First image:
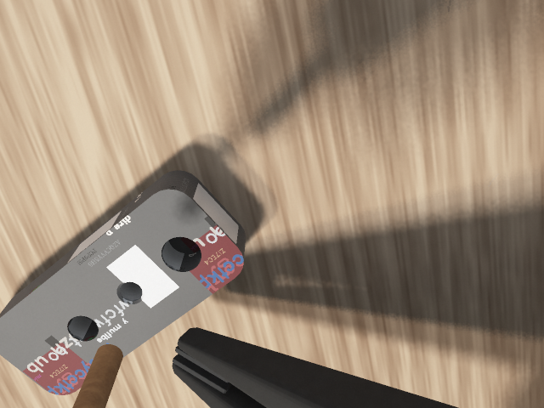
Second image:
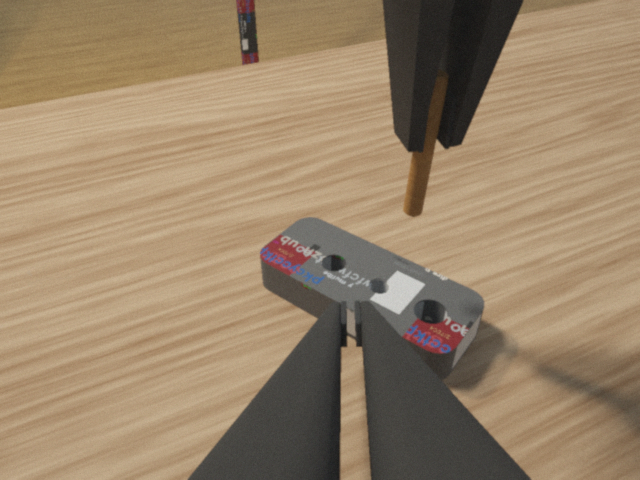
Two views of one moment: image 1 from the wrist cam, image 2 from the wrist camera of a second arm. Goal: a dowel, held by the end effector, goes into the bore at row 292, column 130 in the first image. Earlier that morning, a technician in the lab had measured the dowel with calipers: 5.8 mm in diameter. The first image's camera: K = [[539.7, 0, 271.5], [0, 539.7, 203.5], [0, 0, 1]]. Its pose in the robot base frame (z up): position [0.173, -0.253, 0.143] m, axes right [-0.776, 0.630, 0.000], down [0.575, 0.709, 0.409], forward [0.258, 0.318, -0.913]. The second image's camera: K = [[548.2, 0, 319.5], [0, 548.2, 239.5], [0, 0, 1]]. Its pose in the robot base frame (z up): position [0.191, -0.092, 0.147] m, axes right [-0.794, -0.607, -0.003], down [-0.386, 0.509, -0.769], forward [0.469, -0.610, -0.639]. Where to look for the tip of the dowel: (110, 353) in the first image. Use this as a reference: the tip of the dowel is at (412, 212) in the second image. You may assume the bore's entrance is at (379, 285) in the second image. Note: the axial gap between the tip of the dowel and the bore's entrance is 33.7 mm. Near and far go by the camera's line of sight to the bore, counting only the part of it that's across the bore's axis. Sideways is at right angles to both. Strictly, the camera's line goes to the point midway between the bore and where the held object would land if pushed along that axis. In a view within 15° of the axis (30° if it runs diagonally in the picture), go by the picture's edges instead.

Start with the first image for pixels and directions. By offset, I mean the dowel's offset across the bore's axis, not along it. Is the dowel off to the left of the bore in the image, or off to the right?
It's off to the right.
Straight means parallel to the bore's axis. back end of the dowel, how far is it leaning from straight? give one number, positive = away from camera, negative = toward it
-2°
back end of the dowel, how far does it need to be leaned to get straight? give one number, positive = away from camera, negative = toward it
+2°
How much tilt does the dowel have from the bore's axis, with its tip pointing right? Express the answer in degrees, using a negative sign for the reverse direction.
-1
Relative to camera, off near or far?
Near
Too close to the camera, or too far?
Too close.
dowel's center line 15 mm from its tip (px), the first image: (91, 402)
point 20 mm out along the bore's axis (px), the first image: (111, 337)
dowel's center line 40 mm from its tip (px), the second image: (434, 87)
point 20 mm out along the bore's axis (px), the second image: (384, 241)
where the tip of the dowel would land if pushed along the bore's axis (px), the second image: (401, 291)
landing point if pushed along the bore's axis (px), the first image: (143, 273)
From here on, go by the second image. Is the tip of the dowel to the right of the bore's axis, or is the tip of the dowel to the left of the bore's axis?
right
